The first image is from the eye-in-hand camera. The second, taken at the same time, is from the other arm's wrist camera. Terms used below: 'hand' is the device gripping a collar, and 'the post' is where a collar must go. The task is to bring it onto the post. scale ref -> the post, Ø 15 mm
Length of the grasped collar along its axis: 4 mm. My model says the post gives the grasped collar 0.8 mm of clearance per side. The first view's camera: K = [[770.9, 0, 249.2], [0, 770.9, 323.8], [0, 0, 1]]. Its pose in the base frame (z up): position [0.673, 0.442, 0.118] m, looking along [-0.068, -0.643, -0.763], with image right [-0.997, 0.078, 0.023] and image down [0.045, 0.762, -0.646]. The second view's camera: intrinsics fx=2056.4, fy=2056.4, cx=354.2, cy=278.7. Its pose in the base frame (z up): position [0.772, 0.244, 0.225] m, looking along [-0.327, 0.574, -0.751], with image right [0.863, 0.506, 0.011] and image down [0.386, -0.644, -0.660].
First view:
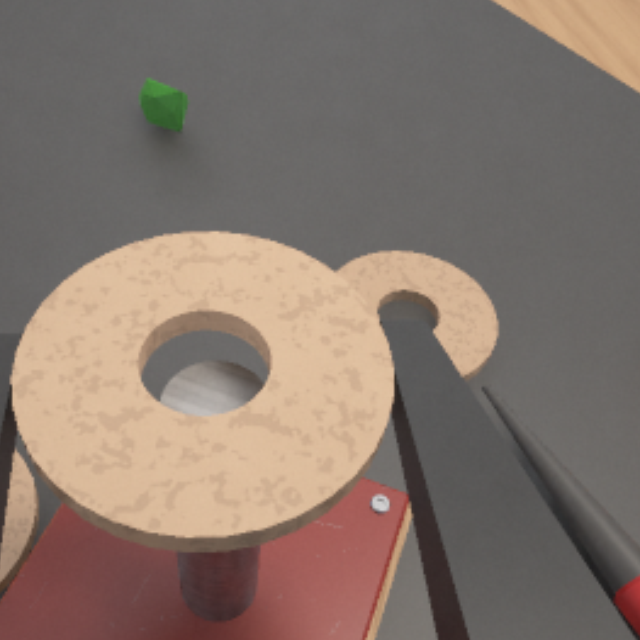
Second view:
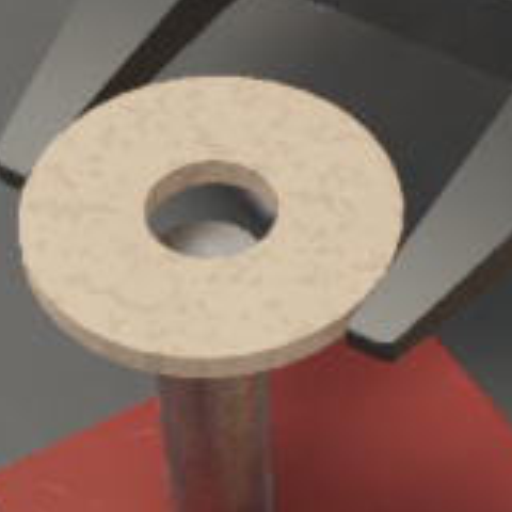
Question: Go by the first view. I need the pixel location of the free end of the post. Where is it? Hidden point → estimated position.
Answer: (215, 404)
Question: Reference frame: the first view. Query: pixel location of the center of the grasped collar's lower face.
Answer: (205, 379)
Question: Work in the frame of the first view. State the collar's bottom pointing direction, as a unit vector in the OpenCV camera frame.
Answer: [-0.03, 0.65, 0.76]
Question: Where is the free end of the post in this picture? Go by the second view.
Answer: (204, 264)
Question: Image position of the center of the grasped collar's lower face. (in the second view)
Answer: (212, 230)
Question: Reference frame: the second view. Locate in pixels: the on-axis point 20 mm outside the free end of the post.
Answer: (197, 151)
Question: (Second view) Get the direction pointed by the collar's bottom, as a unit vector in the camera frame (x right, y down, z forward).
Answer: [0.00, 0.66, 0.75]
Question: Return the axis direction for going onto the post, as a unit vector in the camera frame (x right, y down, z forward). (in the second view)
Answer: [-0.01, 0.66, 0.75]
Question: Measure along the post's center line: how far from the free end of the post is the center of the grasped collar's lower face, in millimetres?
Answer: 6.4 mm
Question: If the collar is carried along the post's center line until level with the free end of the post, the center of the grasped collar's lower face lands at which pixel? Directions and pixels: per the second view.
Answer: (214, 265)
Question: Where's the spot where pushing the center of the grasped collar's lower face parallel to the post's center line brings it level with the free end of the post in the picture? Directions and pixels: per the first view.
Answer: (206, 407)
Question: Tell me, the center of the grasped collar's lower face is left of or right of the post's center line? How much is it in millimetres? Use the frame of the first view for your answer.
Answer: Left, 1.2 mm
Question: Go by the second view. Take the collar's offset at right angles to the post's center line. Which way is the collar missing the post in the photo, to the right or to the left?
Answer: It's missing it to the right.
